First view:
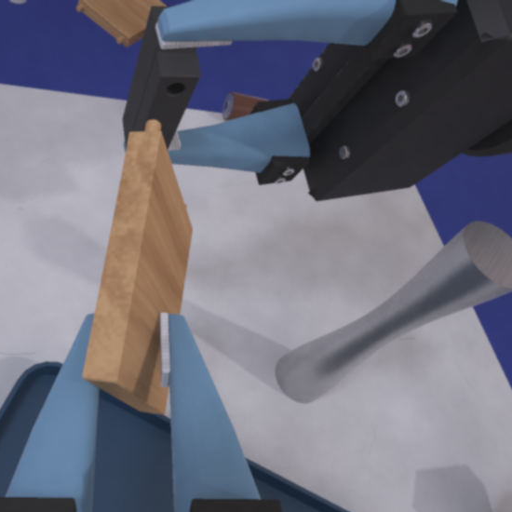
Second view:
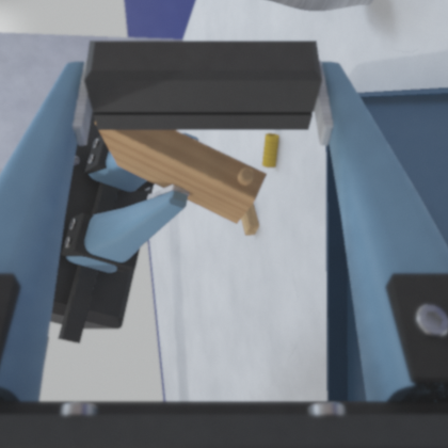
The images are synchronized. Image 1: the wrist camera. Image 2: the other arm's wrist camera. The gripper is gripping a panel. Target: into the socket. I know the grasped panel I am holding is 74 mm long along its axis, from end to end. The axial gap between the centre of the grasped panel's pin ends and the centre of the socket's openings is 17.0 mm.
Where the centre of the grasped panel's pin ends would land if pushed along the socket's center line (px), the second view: (177, 110)
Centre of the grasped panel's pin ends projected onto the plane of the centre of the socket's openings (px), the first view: (162, 119)
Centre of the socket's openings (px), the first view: (159, 131)

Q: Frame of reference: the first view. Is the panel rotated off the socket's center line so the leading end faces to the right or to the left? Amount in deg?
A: Right, 15 deg

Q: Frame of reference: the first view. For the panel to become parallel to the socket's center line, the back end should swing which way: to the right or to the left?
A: Right

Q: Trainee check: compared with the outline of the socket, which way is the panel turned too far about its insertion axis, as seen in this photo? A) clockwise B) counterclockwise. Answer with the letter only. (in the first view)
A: B
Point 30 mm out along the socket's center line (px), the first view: (170, 216)
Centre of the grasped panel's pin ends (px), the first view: (169, 168)
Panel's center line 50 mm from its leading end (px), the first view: (143, 319)
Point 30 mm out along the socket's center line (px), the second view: (203, 164)

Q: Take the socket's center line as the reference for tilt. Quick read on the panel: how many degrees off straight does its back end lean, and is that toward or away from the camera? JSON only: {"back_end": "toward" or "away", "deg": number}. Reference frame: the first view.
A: {"back_end": "toward", "deg": 7}

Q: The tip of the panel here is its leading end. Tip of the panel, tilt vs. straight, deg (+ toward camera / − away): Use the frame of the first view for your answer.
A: -7°

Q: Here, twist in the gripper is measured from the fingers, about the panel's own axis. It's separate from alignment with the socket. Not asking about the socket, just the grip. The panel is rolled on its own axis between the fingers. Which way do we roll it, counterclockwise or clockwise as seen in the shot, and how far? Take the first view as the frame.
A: Clockwise, 15°
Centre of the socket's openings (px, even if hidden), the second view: (203, 111)
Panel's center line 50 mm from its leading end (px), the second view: (180, 174)

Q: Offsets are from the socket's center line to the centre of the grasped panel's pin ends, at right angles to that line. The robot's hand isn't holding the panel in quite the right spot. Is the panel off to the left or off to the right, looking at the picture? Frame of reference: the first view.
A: It's off to the right.

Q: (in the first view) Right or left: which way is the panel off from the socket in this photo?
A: It's off to the right.

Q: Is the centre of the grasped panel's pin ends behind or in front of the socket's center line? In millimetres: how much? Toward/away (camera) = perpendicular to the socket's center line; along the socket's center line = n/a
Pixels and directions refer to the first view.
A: In front, 7 mm

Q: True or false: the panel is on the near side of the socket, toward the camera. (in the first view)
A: True
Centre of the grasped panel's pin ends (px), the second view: (179, 142)

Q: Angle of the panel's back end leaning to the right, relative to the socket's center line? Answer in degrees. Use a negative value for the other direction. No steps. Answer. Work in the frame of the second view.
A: -1
